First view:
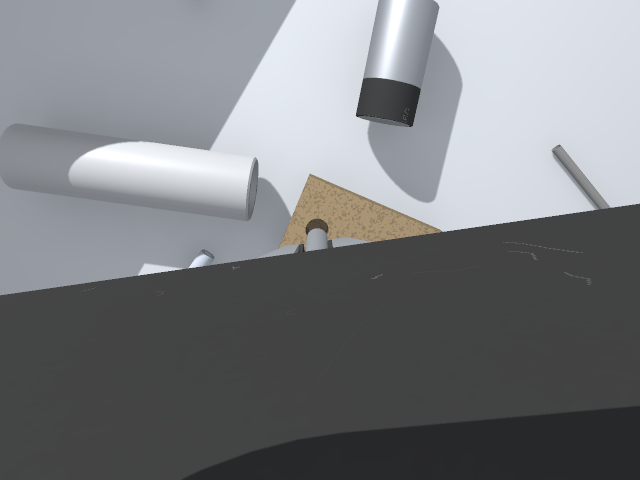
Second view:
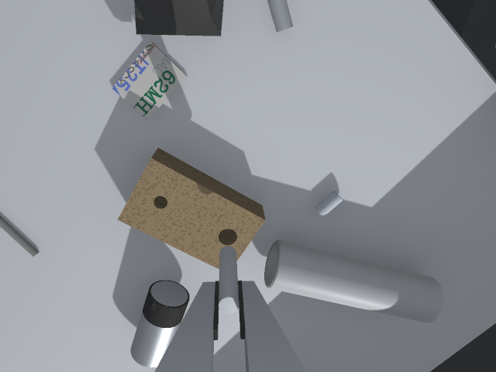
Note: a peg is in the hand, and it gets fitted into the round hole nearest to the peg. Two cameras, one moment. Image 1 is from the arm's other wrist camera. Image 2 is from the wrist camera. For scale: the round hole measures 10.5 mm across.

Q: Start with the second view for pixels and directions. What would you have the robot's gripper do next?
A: It's lined up and straight, so push it straight in.
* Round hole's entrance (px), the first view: (317, 230)
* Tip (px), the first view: (317, 238)
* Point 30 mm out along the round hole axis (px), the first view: (317, 243)
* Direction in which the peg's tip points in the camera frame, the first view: [0.00, -0.21, 0.98]
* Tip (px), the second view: (228, 253)
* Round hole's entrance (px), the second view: (227, 237)
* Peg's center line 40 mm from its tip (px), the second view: (228, 304)
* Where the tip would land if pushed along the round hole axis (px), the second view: (227, 236)
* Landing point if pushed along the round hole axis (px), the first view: (317, 231)
